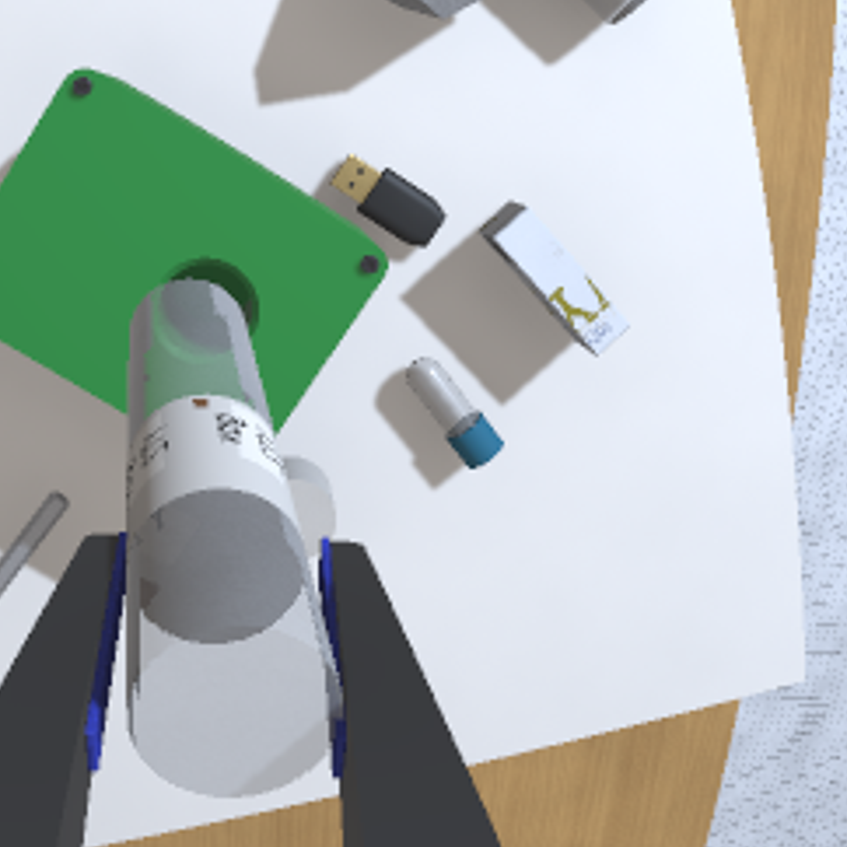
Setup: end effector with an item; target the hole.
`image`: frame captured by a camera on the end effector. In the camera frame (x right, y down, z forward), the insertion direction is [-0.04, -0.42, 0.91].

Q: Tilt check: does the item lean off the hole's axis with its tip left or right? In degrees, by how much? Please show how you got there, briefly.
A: Tip at [187, 332]
50 mm back along its center line: [199, 427]
If it were straight, that would be at [172, 385]
The difference has a component of 25.4 px right
At about 5.86 px/mm, that's 25.4 / 5.86 = 4.3 mm
Its back end leans asin(4.3 / 50) = 5° that way, so its tip points left
Final answer: 5 deg left
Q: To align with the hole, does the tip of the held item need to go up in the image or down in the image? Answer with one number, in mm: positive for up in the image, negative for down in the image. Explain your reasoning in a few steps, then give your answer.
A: Tip at [187, 332], hole at [204, 311]
Gap along the axis ≈ 78.6 mm
Pushed straight in, it lands at [202, 283]
Its miss has a component of 28.4 px up in the image
Scale that way ≈ 3.54 px/mm
Offset = 28.4 / 3.54 = 8.0 mm
Final answer: -8.0
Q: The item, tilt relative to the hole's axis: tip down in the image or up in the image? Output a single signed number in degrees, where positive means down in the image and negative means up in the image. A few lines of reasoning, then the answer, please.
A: Tip at [187, 332]
50 mm back along its center line: [199, 427]
If it were straight, that would be at [172, 385]
The difference has a component of 44.5 px down in the image
At about 5.67 px/mm, that's 44.5 / 5.67 = 7.8 mm
Its back end leans asin(7.8 / 50) = 9° that way, so its tip points up in the image
Final answer: -9
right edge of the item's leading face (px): [239, 330]
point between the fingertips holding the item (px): [224, 552]
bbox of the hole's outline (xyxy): [157, 265, 252, 357]
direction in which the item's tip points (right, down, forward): [-0.12, -0.56, 0.82]
